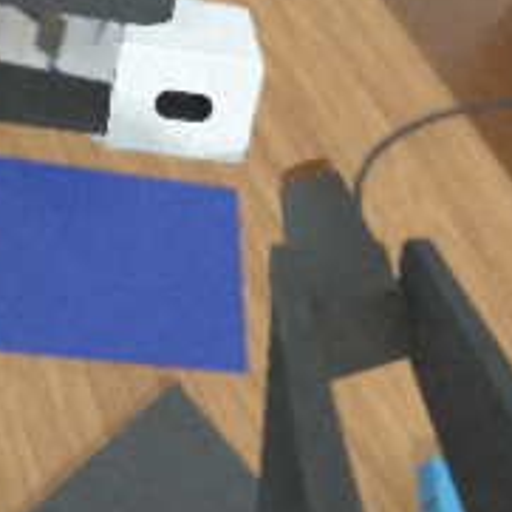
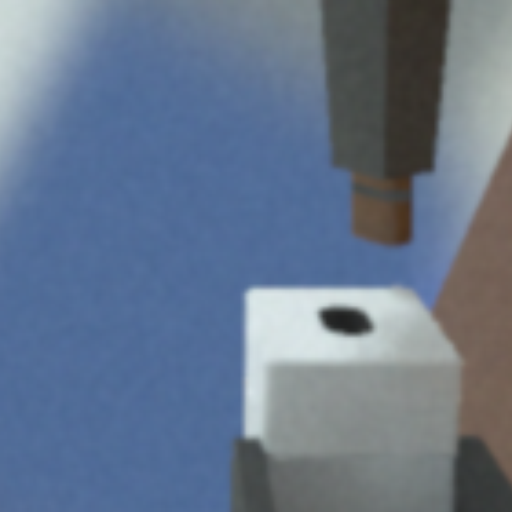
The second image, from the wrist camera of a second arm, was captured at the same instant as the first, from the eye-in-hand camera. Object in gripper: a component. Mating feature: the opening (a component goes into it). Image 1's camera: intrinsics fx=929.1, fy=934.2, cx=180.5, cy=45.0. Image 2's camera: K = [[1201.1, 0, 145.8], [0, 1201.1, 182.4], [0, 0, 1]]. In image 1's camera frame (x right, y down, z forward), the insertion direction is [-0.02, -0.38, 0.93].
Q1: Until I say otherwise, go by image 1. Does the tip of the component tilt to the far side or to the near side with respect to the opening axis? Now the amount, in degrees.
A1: far side, 1.0 degrees
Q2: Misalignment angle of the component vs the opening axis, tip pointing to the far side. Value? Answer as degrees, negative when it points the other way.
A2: 1.0
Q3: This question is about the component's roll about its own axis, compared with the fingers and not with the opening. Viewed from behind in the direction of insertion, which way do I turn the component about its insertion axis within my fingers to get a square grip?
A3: Clockwise
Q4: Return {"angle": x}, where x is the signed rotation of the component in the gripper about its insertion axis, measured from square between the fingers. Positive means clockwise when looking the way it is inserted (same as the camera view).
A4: {"angle": -17.4}
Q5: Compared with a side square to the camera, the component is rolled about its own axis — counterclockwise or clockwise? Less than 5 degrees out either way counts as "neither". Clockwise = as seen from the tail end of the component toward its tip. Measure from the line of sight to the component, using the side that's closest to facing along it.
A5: neither
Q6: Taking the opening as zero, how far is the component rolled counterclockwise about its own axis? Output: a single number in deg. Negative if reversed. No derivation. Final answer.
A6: 28.9
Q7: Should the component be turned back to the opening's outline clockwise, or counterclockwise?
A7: clockwise
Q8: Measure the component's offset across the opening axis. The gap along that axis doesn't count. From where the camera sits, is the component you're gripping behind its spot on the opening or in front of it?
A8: Behind
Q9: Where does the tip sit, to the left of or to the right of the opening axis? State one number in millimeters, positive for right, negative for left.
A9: 16.4
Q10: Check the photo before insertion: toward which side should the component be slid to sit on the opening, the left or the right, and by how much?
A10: The left, 16.4 mm
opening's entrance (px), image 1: [183, 106]
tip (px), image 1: [307, 173]
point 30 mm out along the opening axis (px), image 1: [190, 216]
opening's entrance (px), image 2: [345, 320]
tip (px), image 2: [381, 238]
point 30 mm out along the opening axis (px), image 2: [354, 0]
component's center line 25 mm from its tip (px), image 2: [384, 10]
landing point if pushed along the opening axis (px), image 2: [380, 262]
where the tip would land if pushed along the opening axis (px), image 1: [304, 164]
